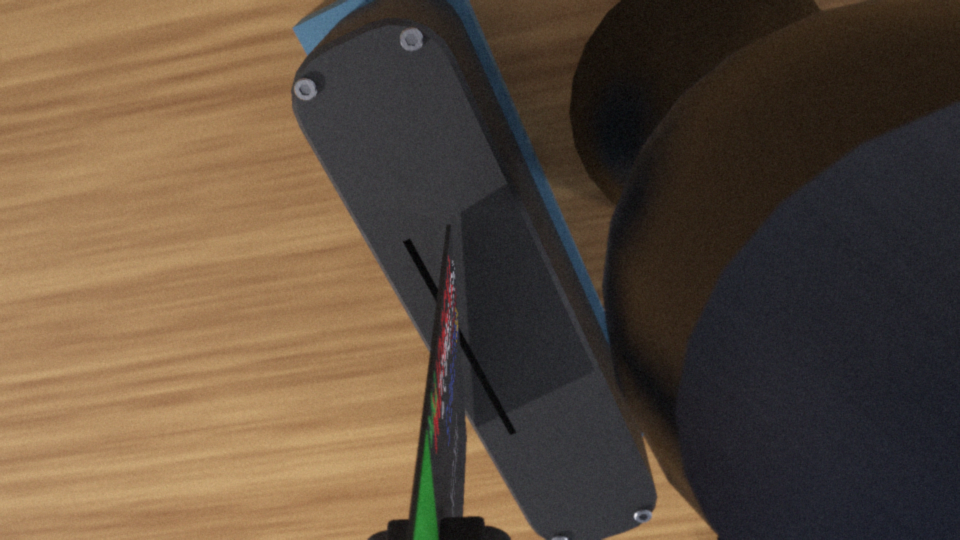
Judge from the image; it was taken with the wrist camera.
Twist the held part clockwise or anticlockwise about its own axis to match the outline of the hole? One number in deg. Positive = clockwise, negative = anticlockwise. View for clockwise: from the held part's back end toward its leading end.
-21.6
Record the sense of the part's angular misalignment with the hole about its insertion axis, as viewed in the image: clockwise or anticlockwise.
clockwise
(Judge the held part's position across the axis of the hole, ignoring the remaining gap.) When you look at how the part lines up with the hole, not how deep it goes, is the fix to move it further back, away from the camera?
Yes
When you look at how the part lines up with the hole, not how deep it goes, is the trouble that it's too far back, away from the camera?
No
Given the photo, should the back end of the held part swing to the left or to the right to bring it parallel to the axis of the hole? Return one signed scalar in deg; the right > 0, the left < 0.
0.0
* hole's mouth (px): [463, 343]
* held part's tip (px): [457, 338]
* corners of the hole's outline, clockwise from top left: [403, 243], [411, 240], [515, 431], [508, 433]
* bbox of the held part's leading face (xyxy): [447, 230, 466, 432]
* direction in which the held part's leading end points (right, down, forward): [0.02, -0.47, 0.88]
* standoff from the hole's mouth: 1.7 mm
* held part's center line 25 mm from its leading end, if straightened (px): [451, 410]
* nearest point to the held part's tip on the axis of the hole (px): [463, 347]
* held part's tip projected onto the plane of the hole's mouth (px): [457, 334]
